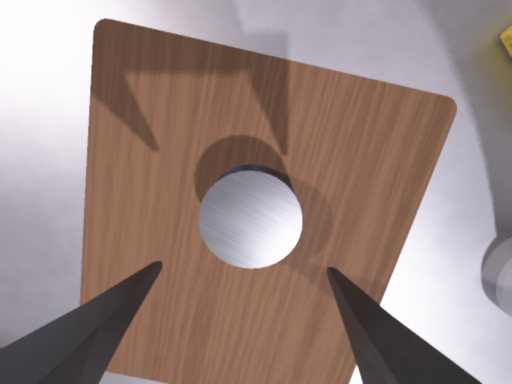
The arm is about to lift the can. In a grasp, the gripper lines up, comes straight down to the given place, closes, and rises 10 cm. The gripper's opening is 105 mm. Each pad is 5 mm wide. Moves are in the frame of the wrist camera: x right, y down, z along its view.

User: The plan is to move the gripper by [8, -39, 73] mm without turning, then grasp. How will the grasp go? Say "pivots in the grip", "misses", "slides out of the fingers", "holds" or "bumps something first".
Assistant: holds
